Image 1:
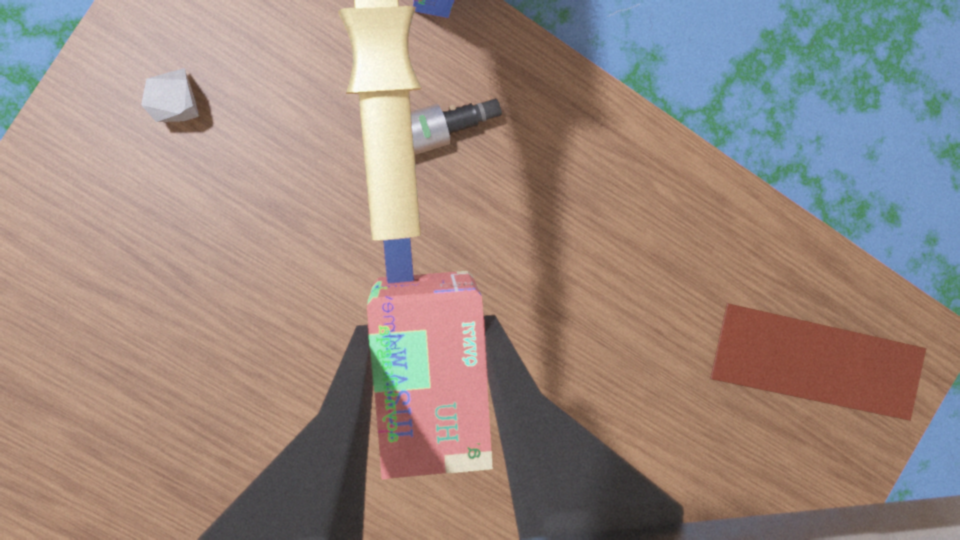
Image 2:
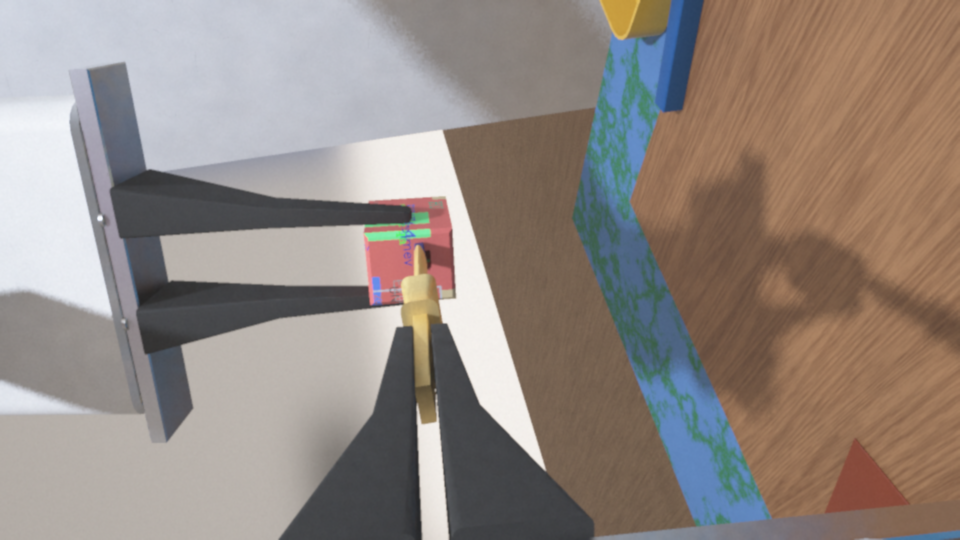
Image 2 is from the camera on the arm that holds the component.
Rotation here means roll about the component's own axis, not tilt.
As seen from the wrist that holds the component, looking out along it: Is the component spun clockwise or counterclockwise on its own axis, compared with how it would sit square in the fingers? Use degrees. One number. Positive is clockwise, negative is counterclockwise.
-6
